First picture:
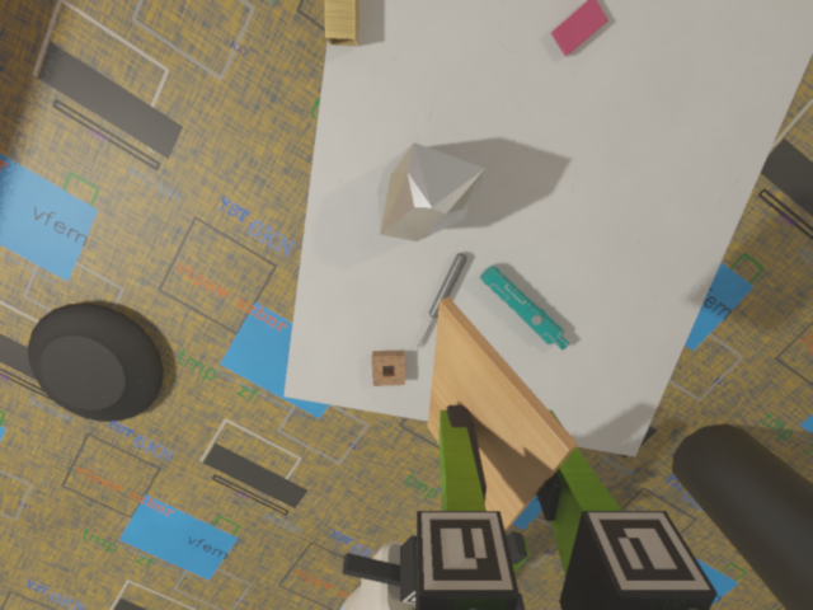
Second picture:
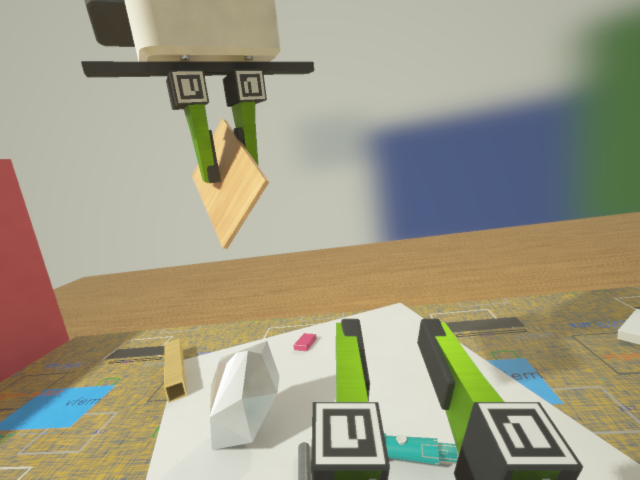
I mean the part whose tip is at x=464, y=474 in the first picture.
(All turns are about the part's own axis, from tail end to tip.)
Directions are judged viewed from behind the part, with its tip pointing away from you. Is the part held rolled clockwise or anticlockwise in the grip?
anticlockwise
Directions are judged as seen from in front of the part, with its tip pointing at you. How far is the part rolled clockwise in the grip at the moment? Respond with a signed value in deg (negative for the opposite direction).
31
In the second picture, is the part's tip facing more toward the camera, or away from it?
toward
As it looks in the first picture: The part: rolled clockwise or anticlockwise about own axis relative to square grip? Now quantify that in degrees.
31 degrees anticlockwise
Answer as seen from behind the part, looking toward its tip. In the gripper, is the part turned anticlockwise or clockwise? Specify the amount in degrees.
31 degrees anticlockwise
